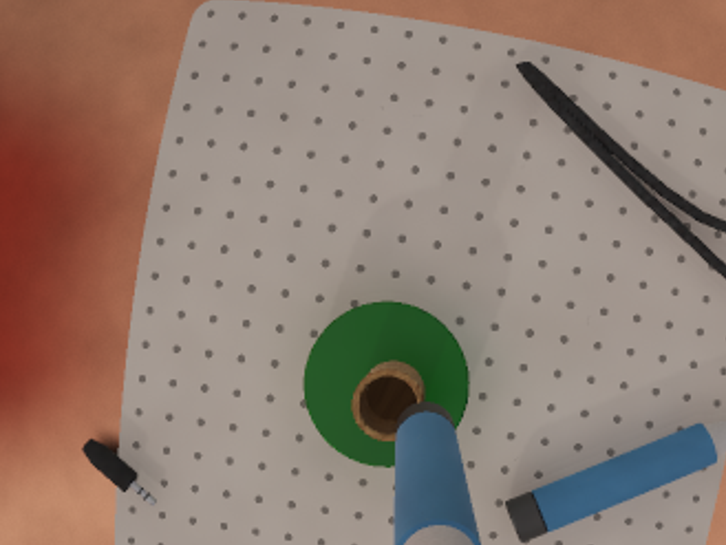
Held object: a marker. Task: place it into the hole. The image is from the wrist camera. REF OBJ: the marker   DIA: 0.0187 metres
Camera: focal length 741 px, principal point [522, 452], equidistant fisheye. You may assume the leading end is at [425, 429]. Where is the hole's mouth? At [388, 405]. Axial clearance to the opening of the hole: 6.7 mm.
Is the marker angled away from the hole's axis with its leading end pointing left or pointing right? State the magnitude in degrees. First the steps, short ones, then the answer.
Leading end at [425, 429]
50 mm back along its center line: [431, 488]
If it were straight, that would be at [424, 461]
The difference has a component of 6.0 px right
At about 3.92 px/mm, that's 6.0 / 3.92 = 1.5 mm
Its rear end leans asin(1.5 / 50) = 2° that way, so its leading end points left
Answer: Left, 2°

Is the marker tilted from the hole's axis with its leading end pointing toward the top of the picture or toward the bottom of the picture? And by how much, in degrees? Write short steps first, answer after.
Leading end at [425, 429]
50 mm back along its center line: [431, 488]
If it were straight, that would be at [424, 461]
The difference has a component of 28.3 px toward the bottom of the picture
At about 3.83 px/mm, that's 28.3 / 3.83 = 7.4 mm
Its rear end leans asin(7.4 / 50) = 9° that way, so its leading end points toward the top of the picture
Answer: Up, 9°

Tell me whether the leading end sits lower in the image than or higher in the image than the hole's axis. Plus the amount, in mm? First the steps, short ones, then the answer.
Leading end at [425, 429], hole at [388, 405]
Gap along the axis ≈ 6.7 mm
Pushed straight in, it lands at [425, 425]
Its miss has a component of 20.9 px toward the bottom of the picture
Scale that way ≈ 3.03 px/mm
Offset = 20.9 / 3.03 = 6.9 mm
Answer: Lower, 6.9 mm

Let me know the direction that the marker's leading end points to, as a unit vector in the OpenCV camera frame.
[-0.15, -0.34, 0.93]

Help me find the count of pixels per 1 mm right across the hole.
3.0
